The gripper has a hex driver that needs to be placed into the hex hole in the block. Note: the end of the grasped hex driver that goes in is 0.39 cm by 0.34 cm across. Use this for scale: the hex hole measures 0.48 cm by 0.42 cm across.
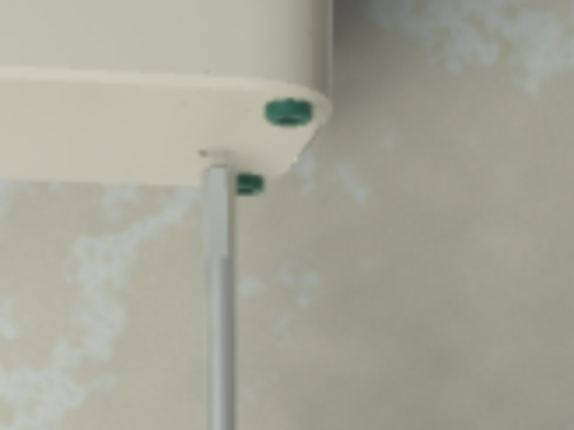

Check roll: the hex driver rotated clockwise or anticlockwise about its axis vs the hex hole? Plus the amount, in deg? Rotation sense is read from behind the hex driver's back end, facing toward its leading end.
Unclear from this view: somewhere between 2.0 degrees anticlockwise and 50.0 degrees anticlockwise. I'd look again from closer, or from another side.
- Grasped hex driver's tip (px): (218, 169)
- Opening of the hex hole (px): (217, 153)
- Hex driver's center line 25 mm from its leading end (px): (220, 392)
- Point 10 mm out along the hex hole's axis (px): (218, 243)
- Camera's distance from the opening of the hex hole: 19.7 cm
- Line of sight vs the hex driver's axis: 76.2 degrees
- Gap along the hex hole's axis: 2 mm
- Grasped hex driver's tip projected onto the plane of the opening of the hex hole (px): (218, 152)
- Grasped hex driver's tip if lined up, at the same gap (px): (218, 170)
